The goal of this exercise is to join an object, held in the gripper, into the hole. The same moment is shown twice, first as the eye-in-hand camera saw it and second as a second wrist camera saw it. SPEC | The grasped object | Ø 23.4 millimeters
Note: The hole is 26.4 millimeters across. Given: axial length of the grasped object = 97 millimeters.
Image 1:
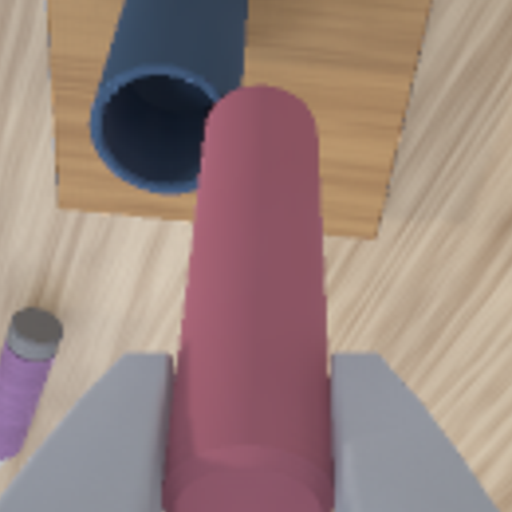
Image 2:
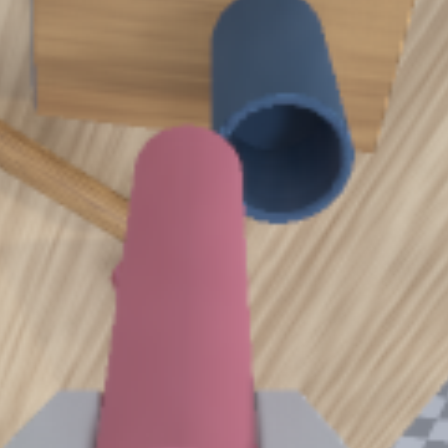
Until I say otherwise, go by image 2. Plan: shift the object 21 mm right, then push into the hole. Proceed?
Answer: Yes. It's already straight, so go ahead.
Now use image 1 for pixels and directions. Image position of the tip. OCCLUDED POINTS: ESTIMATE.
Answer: (261, 131)
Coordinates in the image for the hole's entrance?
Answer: (164, 134)
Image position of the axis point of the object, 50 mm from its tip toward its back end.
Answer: (256, 286)
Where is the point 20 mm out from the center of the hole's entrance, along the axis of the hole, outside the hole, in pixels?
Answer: (154, 187)
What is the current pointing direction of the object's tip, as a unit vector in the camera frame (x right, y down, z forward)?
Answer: [0.00, -0.68, 0.74]
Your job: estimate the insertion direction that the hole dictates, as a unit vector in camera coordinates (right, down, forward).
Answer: [0.00, -0.68, 0.74]
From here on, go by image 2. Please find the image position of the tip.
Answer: (188, 171)
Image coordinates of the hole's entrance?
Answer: (282, 162)
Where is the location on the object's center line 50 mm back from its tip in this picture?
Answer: (182, 310)
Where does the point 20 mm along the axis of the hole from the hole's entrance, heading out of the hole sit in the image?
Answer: (288, 210)
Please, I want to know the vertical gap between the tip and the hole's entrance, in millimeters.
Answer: 1 mm
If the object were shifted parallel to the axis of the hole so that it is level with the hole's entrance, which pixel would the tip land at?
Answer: (188, 168)
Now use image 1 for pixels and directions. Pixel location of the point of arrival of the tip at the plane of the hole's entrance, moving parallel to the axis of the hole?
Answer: (261, 128)
